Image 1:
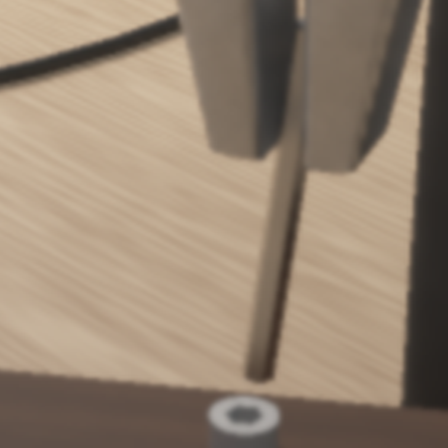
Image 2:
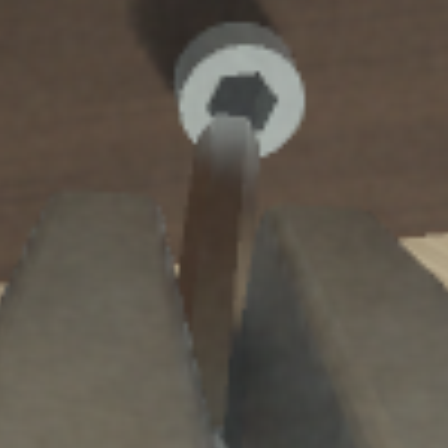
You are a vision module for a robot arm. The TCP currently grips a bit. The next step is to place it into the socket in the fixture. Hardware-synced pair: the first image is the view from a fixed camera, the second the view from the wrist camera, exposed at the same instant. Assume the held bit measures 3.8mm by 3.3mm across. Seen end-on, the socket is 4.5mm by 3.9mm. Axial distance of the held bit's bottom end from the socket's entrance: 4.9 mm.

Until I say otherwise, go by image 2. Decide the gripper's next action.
Tilt the bit's back end 7 degrees right and 6 degrees farther from the camera, pivoting on its tip. Turn it 12 degrees counterclockwise, as seen from its back end. Shift the bit 1.4 mm right. Then guide it straight in.
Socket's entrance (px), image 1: (244, 415)
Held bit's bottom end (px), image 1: (257, 376)
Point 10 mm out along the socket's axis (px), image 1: (245, 335)
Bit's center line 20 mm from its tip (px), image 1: (282, 221)
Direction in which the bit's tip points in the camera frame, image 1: [-0.10, 0.89, 0.44]
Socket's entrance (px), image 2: (242, 104)
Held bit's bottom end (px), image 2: (228, 140)
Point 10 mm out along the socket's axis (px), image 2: (261, 166)
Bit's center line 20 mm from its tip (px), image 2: (216, 262)
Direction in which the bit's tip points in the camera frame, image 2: [0.19, -0.42, 0.89]
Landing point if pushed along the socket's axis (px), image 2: (220, 111)
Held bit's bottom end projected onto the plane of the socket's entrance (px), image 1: (257, 414)
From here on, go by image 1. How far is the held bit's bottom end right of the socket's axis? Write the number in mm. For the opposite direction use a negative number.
1.4
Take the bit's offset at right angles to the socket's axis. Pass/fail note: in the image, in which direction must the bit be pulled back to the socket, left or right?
Left
